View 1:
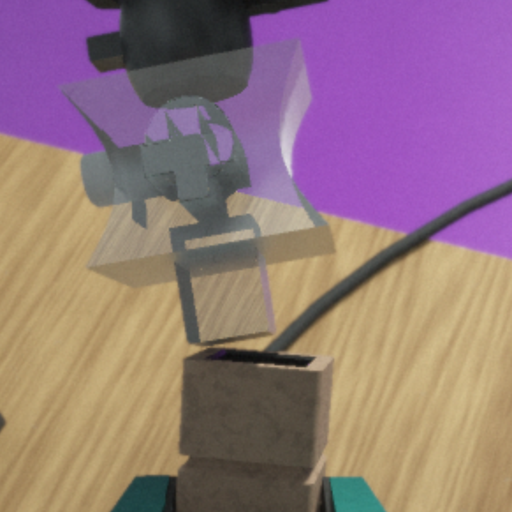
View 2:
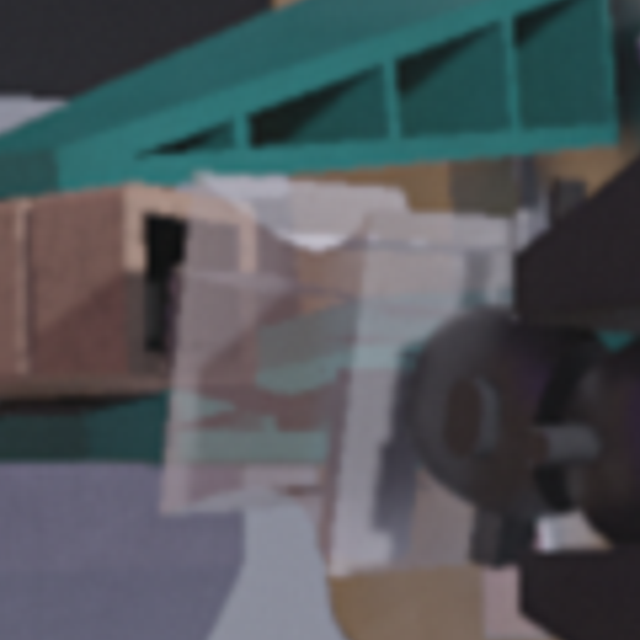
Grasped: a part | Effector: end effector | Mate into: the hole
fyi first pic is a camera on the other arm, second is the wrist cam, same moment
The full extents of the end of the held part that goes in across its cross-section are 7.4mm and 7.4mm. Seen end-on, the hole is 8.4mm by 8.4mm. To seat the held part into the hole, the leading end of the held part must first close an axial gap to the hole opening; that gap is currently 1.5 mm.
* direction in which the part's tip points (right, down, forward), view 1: [0.16, 0.99, -0.01]
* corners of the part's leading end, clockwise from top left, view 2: (170, 269), (260, 272), (248, 382), (159, 383)
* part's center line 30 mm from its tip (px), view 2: (543, 418)
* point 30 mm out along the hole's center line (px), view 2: (571, 247)

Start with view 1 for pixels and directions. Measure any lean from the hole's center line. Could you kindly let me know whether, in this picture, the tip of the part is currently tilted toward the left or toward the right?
The tip is tilted toward the right.

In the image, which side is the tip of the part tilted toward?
Right
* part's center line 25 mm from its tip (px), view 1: (191, 71)

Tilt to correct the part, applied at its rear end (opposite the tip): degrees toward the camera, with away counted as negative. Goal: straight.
10°

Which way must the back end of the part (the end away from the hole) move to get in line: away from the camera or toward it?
Toward it
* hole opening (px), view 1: (262, 357)
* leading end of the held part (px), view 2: (210, 327)
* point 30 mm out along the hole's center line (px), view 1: (284, 14)
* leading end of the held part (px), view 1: (233, 339)
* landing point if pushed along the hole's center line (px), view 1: (232, 355)
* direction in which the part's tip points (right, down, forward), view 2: [-0.73, -0.23, 0.64]

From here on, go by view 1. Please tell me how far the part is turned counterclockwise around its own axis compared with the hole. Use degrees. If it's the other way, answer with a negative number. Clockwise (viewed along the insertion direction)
4
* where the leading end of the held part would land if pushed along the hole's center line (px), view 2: (194, 328)
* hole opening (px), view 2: (193, 286)
